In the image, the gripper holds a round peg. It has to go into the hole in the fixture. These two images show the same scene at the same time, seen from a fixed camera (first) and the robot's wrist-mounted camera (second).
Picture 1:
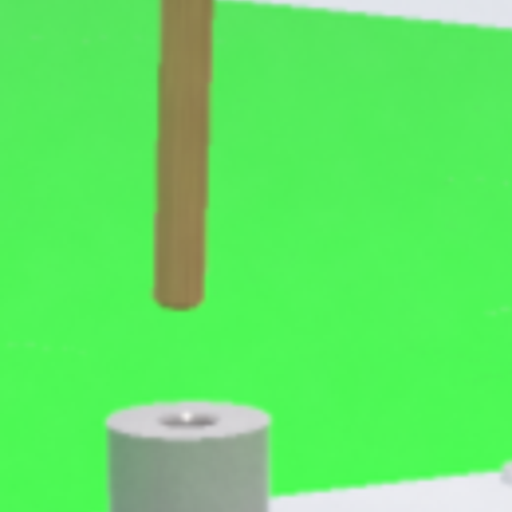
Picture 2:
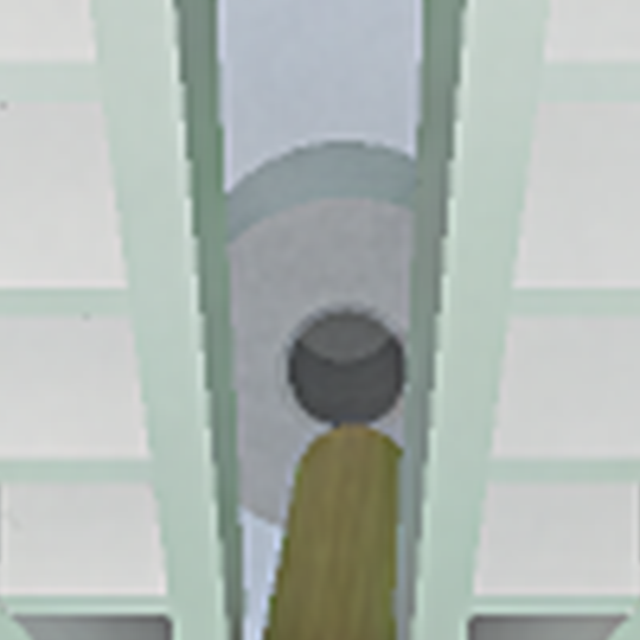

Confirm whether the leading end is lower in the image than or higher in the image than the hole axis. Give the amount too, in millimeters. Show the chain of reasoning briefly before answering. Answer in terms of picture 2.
Leading end at [354, 479], hole at [347, 372]
Gap along the axis ≈ 11.2 mm
Pushed straight in, it lands at [352, 425]
Its miss has a component of 52.3 px down in the image
Scale that way ≈ 20.44 px/mm
Offset = 52.3 / 20.44 = 2.6 mm
Final answer: 2.6 mm lower

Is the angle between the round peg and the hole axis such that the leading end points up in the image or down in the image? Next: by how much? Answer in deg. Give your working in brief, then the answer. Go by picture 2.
Leading end at [354, 479]
20 mm back along its center line: [339, 595]
If it were straight, that would be at [359, 596]
The difference has a component of 1.4 px up in the image
At about 24.21 px/mm, that's 1.4 / 24.21 = 0.1 mm
Its rear end leans asin(0.1 / 20) = 0° that way
Final answer: 0°

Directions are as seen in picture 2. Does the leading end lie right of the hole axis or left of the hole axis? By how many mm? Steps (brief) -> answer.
Leading end at [354, 479], hole at [347, 372]
Gap along the axis ≈ 11.2 mm
Pushed straight in, it lands at [352, 425]
Its miss has a component of 5.5 px right
Scale that way ≈ 20.75 px/mm
Offset = 5.5 / 20.75 = 0.3 mm
Final answer: 0.3 mm right

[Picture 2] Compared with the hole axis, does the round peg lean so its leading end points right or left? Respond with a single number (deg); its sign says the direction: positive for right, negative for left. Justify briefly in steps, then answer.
Leading end at [354, 479]
20 mm back along its center line: [339, 595]
If it were straight, that would be at [359, 596]
The difference has a component of 20.3 px left
At about 25.05 px/mm, that's 20.3 / 25.05 = 0.8 mm
Its rear end leans asin(0.8 / 20) = 2° that way, so its leading end points right
Final answer: +2
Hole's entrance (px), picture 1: [188, 420]
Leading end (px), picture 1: [178, 306]
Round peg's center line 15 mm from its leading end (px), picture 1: [182, 159]
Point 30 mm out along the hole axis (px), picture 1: [184, 125]
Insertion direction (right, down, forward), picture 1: [0.03, 0.95, 0.31]
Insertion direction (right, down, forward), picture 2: [0.00, -0.33, 0.94]
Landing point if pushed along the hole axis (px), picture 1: [179, 415]
